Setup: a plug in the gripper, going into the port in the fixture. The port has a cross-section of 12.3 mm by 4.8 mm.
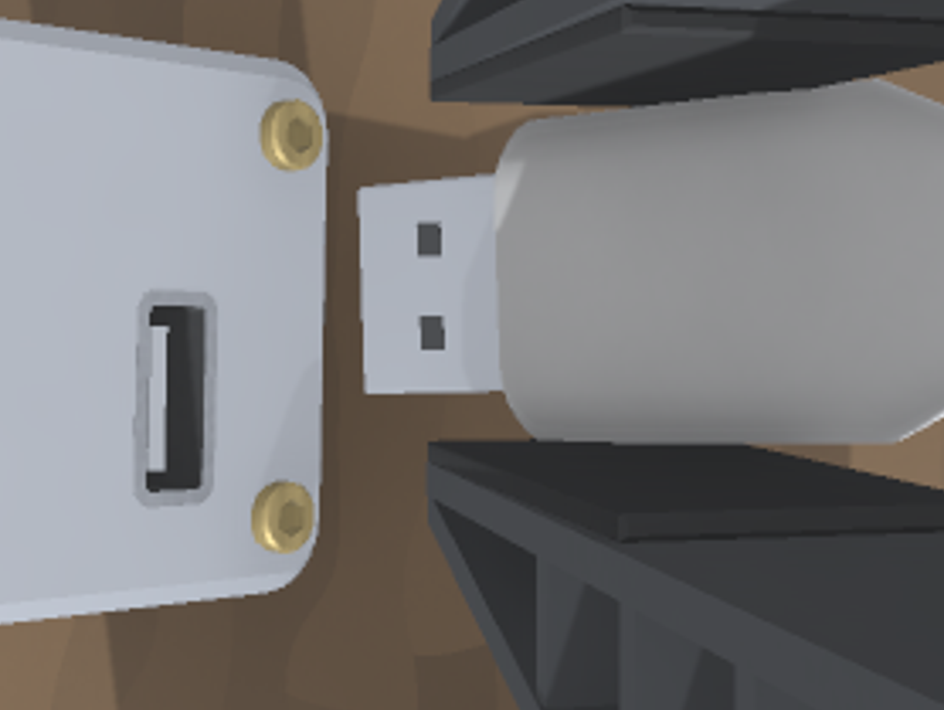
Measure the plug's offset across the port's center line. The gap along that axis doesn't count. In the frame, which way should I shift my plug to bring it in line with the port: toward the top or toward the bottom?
bottom
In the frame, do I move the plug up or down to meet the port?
down
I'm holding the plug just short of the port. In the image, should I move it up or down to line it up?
down
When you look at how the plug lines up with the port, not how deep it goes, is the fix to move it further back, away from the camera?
Yes
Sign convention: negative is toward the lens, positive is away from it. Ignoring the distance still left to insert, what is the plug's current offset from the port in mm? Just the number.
-4
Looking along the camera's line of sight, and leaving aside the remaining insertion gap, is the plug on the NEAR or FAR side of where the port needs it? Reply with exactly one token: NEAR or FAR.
NEAR
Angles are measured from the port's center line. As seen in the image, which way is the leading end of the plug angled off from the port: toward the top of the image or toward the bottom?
bottom
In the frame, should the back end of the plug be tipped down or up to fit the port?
down
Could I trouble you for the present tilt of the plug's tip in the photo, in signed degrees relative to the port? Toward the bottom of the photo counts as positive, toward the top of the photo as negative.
+3°
